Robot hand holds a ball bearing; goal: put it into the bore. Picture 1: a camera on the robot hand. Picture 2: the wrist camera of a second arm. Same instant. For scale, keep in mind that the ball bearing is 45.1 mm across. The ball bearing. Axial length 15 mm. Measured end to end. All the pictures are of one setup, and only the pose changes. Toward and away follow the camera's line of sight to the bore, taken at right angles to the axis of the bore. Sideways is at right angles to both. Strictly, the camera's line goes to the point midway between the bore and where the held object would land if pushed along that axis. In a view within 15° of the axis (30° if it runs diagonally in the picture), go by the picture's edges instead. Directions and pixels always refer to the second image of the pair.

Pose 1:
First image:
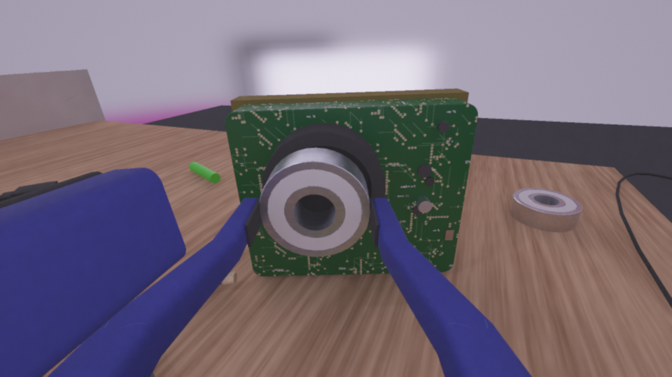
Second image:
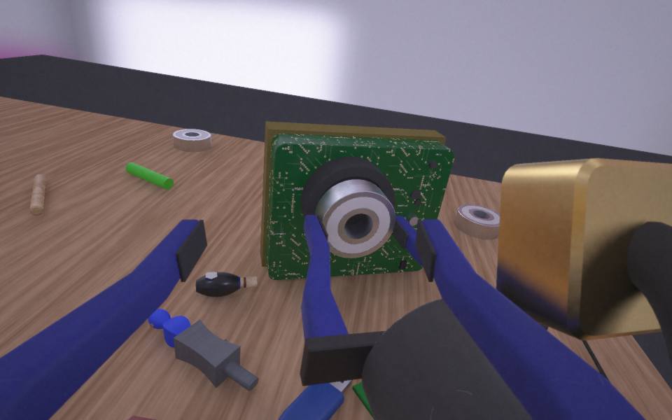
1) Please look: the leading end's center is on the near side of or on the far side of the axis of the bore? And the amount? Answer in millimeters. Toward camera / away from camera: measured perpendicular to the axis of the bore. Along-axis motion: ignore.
3 mm to the near side
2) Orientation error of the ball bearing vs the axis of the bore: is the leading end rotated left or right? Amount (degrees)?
1 deg right
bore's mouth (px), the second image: (351, 209)
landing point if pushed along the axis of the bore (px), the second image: (348, 207)
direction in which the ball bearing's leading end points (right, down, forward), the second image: [-0.24, -0.49, 0.84]

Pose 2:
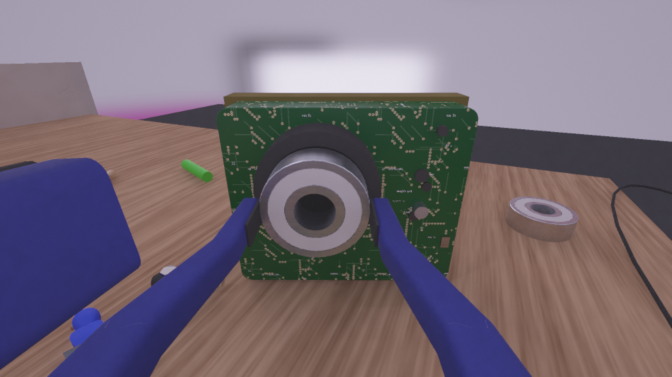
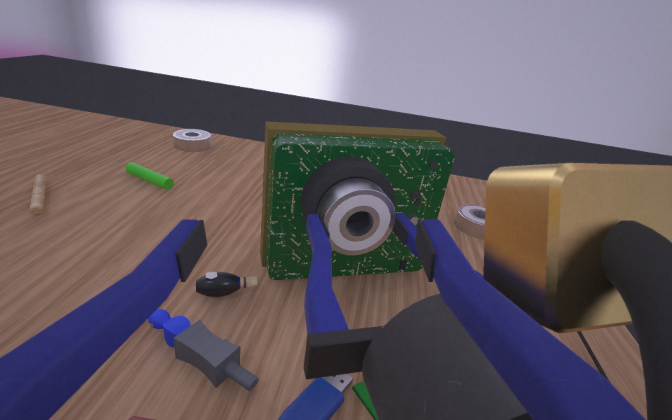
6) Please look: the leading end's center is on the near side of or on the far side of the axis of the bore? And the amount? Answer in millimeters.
0 mm
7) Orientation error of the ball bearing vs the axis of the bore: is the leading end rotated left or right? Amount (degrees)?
0 deg
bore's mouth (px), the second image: (351, 209)
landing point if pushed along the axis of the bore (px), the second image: (351, 210)
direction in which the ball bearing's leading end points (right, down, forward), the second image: [-0.25, -0.47, 0.84]

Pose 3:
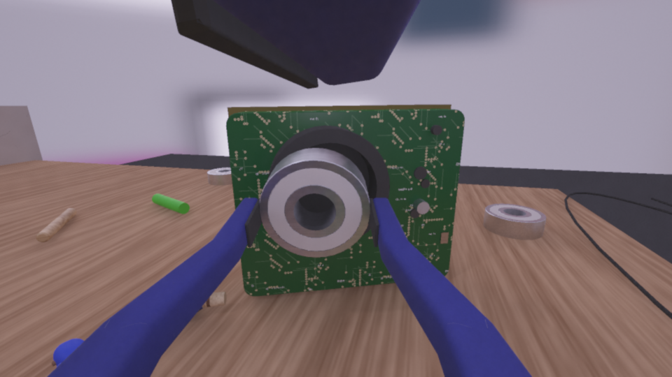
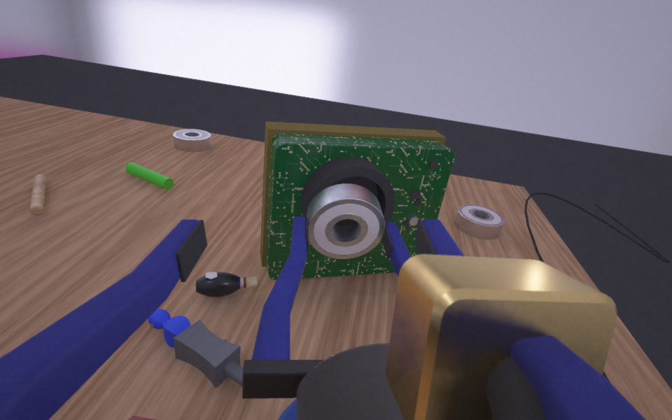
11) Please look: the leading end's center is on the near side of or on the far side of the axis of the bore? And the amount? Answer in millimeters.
3 mm to the near side
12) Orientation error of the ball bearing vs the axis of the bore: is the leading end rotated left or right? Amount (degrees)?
12 deg right
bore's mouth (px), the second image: (351, 209)
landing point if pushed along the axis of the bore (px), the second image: (341, 210)
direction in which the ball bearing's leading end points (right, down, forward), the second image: [-0.09, -0.59, 0.80]

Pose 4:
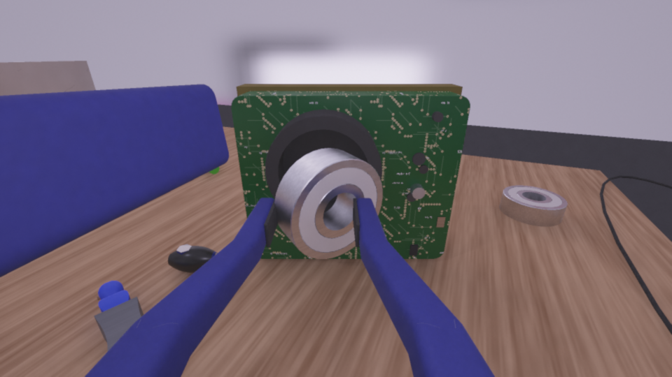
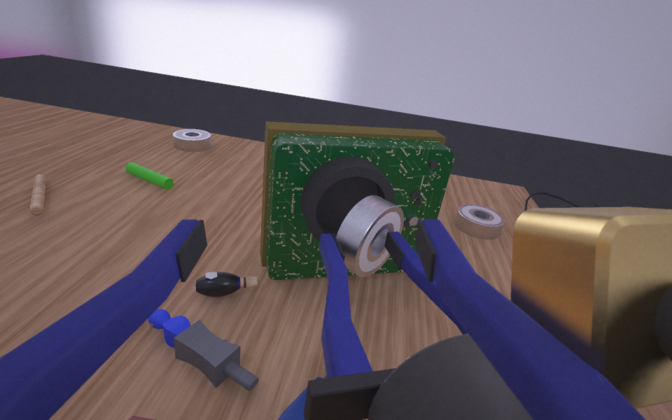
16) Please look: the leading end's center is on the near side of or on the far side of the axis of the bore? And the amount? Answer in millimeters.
3 mm to the far side
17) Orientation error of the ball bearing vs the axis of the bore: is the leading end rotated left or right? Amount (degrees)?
26 deg left
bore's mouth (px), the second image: (351, 209)
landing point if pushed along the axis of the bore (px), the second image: (350, 214)
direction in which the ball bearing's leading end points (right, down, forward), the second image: [-0.74, -0.42, 0.53]
